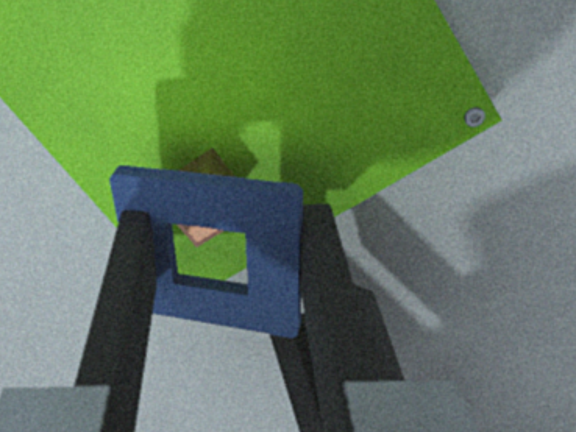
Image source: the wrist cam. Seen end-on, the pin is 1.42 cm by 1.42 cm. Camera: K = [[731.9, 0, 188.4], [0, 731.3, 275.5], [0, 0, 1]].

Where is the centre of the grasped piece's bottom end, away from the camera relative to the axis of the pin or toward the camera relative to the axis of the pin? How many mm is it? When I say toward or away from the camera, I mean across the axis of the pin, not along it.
Away, 3 mm

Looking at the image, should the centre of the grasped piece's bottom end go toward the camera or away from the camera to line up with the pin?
Toward
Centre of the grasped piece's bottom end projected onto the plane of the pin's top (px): (214, 231)
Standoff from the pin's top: 9 mm

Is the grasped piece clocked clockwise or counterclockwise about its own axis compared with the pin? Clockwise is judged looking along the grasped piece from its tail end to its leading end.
Clockwise

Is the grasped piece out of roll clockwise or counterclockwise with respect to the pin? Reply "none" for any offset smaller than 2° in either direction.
Clockwise
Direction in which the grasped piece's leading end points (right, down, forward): [0.31, -0.65, 0.69]

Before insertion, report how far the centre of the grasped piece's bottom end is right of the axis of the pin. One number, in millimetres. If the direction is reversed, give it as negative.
4

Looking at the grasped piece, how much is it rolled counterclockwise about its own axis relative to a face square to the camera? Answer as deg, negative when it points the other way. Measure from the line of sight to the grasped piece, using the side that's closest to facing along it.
22.6
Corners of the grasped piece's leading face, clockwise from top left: (115, 163), (303, 183), (301, 327), (140, 300)
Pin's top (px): (201, 218)
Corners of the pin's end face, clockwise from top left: (173, 214), (205, 193), (228, 223), (197, 242)

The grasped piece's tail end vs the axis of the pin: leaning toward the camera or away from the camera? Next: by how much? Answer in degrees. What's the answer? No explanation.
Away, 11.3°

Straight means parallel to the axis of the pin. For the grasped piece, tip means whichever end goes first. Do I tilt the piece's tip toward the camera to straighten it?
No.
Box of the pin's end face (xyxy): [173, 193, 228, 242]

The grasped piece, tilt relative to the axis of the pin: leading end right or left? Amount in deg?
Right, 12.0°

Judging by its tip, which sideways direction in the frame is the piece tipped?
Right
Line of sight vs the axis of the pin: 28.9°
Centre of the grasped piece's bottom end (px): (212, 249)
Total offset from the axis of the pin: 5 mm
